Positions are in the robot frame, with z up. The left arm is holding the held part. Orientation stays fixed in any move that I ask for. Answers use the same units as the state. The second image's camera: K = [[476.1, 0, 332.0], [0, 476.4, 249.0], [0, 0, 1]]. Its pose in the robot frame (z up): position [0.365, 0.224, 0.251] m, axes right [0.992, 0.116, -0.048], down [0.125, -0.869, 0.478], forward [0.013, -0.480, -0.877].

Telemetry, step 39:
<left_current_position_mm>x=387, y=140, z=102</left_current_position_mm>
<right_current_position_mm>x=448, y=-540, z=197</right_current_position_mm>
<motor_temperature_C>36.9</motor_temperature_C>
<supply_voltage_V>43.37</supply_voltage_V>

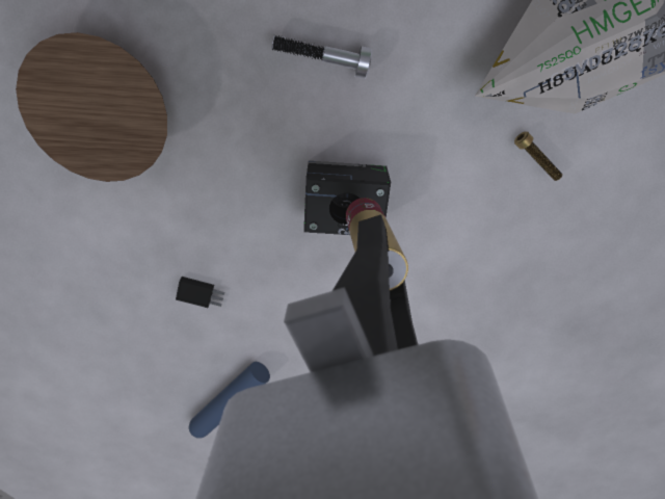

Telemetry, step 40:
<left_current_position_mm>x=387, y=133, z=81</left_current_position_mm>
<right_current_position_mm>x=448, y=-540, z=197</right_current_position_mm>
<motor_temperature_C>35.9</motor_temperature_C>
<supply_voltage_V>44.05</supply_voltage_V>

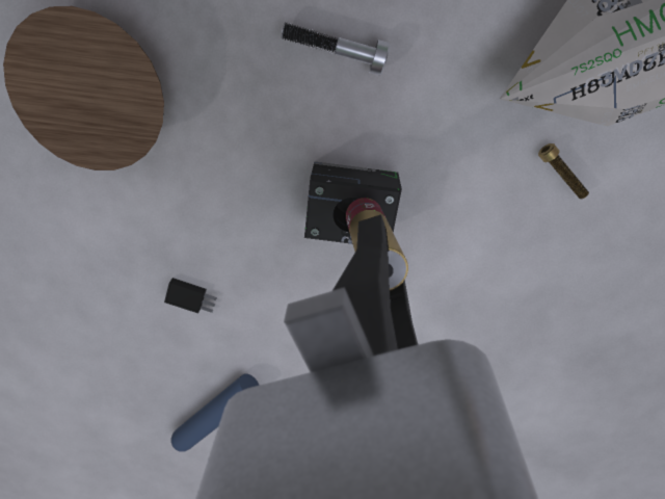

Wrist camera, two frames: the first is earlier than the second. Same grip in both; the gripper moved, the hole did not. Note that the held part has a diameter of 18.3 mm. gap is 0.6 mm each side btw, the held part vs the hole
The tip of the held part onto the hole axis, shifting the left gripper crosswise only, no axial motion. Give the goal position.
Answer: x=381, y=130, z=81
